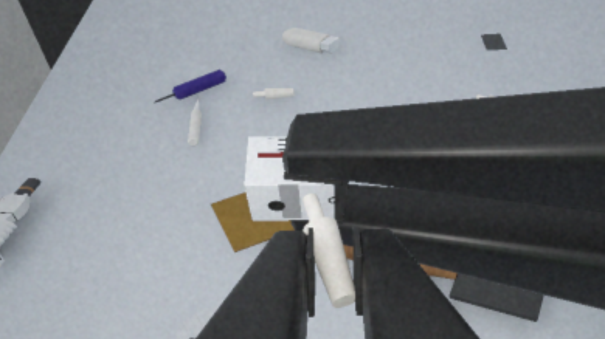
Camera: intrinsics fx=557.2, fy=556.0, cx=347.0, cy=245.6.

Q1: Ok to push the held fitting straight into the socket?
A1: No. Swing the held fitting's back end 16 degrees to the left, pivoting on its tip. Move the held fitting 8.3 mm to the left and 6.9 mm further from the camera. Then push it straight in.
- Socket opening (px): (276, 205)
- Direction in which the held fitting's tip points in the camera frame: [-0.30, -0.83, 0.47]
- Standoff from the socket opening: 2.4 mm
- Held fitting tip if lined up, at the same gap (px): (276, 213)
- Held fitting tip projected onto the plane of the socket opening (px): (310, 190)
